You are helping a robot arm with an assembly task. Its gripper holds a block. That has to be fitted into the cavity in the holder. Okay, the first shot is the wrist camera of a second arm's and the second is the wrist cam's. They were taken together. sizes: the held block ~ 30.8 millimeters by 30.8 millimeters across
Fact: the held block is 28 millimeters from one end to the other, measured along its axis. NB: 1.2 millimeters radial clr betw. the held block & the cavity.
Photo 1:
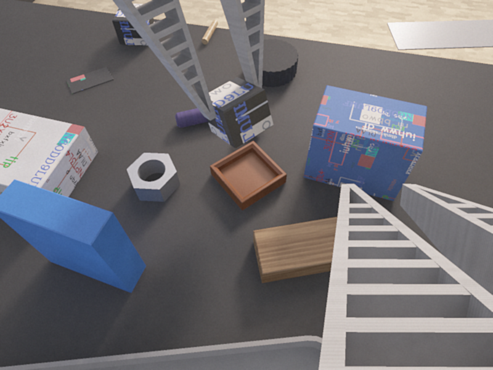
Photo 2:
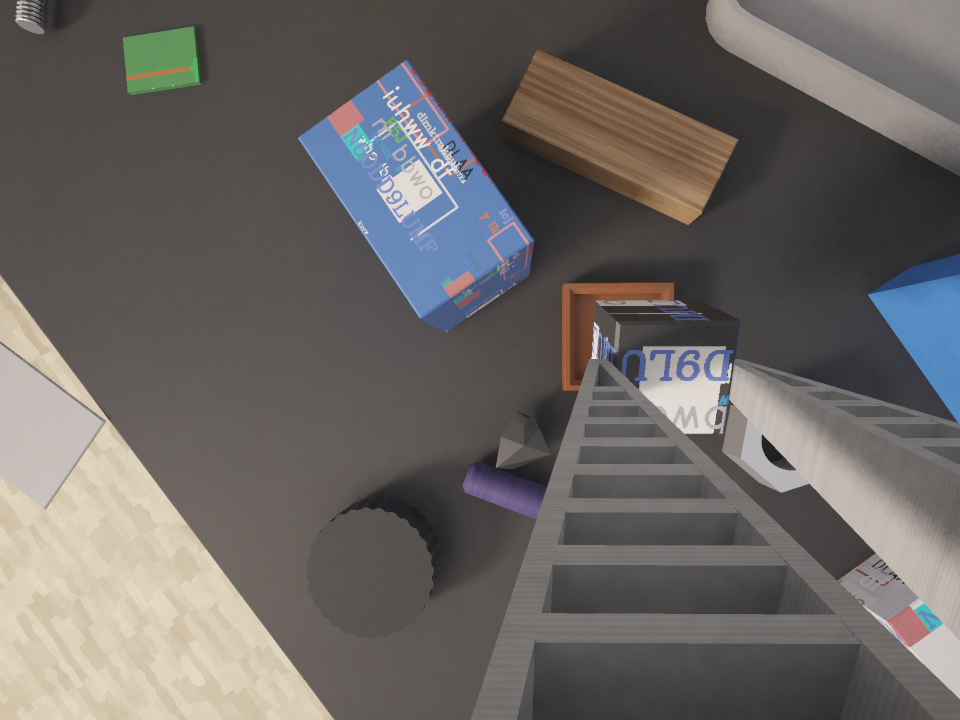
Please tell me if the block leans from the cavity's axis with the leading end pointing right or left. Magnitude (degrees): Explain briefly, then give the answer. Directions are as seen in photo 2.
Leading end at x=642, y=349
20 mm back along its center line: x=663, y=370
If it were straight, that would be at x=660, y=346
The difference has a component of 3.9 px right
At about 3.79 px/mm, that's 3.9 / 3.79 = 1.0 mm
Its back end leans asin(1.0 / 20) = 3° that way, so its leading end points left
=> left, 3 degrees

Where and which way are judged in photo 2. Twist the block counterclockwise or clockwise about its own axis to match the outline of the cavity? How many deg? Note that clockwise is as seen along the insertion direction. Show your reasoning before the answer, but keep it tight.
Across its leading end, its midline runs from x=637, y=393 to x=646, y=302
Matched to the cavity, that would run from x=638, y=393 to x=646, y=302
So it's rolled about 0°
=> 0 degrees

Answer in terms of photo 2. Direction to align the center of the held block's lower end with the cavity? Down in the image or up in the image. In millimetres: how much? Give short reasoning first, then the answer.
Leading end at x=642, y=349, cavity at x=619, y=336
Gap along the axis ≈ 37.8 mm
Pushed straight in, it lands at x=617, y=354
Its miss has a component of 17.6 px down in the image
Scale that way ≈ 2.63 px/mm
Offset = 17.6 / 2.63 = 6.7 mm
=> up, 6.7 mm

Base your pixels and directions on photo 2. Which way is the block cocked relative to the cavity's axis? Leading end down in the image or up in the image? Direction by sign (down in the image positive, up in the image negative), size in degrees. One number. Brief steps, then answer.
Leading end at x=642, y=349
20 mm back along its center line: x=663, y=370
If it were straight, that would be at x=660, y=346
The difference has a component of 24.1 px down in the image
At about 3.72 px/mm, that's 24.1 / 3.72 = 6.5 mm
Its back end leans asin(6.5 / 20) = 19° that way, so its leading end points up in the image
=> -19

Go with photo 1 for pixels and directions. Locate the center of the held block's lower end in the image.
x=242, y=129

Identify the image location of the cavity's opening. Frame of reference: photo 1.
x=247, y=169

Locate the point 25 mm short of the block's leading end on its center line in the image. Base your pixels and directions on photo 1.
x=231, y=96

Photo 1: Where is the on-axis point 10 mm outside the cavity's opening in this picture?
x=247, y=161

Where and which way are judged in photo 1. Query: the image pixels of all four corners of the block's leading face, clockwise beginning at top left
x=213, y=132, x=247, y=112, x=271, y=126, x=236, y=148

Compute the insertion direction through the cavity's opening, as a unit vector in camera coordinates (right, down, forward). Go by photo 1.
[0.02, 0.56, 0.83]

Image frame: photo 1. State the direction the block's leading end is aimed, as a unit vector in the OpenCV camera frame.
[0.25, 0.72, 0.65]

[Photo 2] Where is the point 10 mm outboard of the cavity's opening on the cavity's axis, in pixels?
x=625, y=334

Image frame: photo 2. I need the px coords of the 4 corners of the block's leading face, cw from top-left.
x=597, y=303, x=695, y=302, x=684, y=393, x=591, y=393

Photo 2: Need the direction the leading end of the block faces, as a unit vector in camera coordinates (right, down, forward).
[0.01, -0.30, 0.95]

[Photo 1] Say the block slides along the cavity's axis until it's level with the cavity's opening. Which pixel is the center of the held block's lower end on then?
x=243, y=163
